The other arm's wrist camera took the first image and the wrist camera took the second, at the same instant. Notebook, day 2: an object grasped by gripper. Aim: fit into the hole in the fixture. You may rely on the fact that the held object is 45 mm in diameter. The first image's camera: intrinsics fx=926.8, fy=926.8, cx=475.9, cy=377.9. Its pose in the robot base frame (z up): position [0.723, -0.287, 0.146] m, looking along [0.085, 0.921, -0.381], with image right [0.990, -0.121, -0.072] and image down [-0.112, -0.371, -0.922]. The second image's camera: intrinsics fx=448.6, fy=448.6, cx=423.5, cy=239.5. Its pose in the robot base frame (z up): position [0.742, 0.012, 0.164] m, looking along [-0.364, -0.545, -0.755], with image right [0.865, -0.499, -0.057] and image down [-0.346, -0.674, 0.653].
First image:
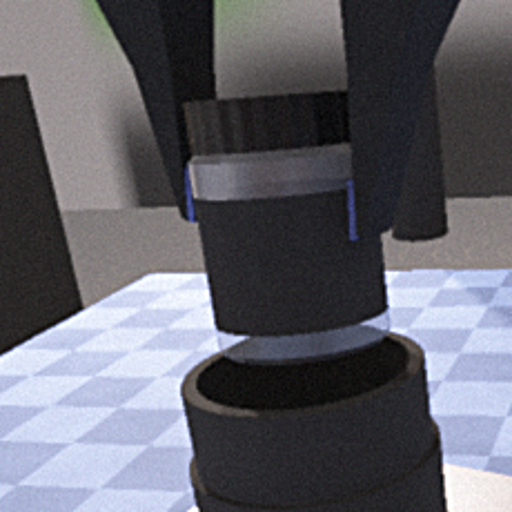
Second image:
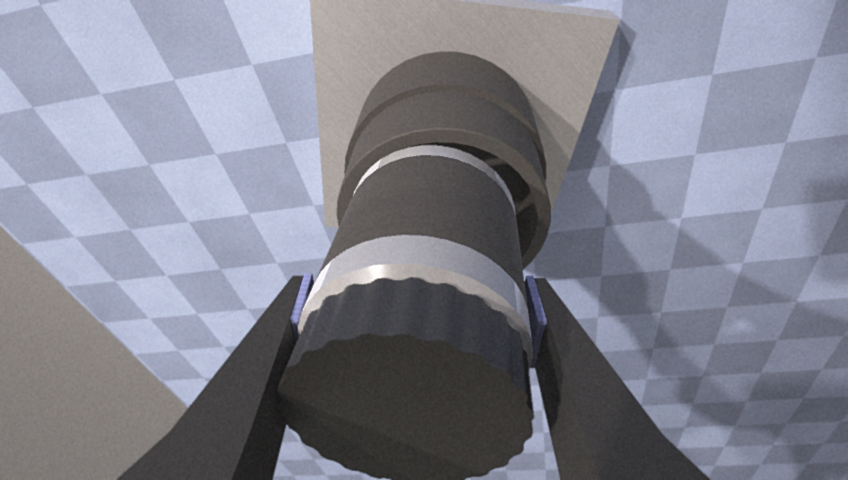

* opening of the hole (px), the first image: (304, 366)
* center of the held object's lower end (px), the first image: (306, 342)
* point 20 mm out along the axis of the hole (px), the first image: (293, 292)
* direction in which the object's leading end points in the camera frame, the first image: [0.07, 0.95, 0.30]
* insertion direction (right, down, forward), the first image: [0.07, 0.92, 0.38]
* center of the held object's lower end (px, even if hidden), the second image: (432, 217)
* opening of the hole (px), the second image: (442, 225)
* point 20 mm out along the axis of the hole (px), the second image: (440, 274)
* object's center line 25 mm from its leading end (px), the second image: (424, 276)
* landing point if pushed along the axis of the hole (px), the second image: (433, 208)
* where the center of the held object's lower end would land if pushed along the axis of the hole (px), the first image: (308, 356)
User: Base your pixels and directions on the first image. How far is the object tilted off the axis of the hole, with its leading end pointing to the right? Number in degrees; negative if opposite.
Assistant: -1
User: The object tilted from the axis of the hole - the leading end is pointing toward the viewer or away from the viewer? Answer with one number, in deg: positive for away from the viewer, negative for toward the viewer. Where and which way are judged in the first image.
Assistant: -5
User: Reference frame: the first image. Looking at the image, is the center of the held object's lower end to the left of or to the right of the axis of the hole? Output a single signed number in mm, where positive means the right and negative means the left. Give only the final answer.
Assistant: 1.5
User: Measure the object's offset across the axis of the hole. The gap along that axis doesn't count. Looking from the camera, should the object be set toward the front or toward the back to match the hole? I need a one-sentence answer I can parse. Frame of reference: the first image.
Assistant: It should be set toward the front.
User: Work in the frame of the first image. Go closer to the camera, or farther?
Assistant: Closer.
